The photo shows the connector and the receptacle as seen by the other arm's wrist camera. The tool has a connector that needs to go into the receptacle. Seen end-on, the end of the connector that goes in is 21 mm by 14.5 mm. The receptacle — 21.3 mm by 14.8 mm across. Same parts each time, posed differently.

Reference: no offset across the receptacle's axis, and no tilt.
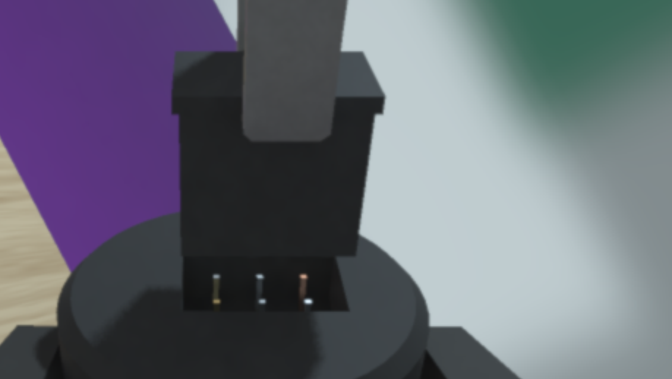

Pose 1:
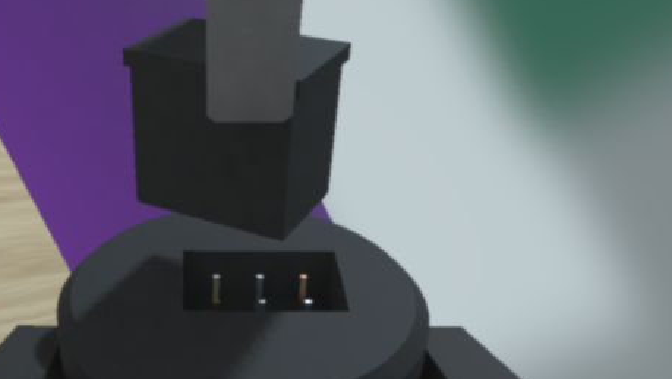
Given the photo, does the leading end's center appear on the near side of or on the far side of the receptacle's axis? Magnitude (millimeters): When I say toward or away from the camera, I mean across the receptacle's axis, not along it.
5.5 mm to the far side
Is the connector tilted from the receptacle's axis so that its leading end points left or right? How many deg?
0 degrees
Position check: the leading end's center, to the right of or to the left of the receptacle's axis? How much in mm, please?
4.2 mm left
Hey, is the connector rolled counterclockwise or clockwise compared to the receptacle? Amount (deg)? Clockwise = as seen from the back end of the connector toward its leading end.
29 degrees clockwise
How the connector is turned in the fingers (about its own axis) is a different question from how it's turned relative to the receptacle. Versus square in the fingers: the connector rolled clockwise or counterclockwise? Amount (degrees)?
29 degrees clockwise
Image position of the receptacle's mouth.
[261, 279]
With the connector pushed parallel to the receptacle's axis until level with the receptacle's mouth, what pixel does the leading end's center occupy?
[231, 256]
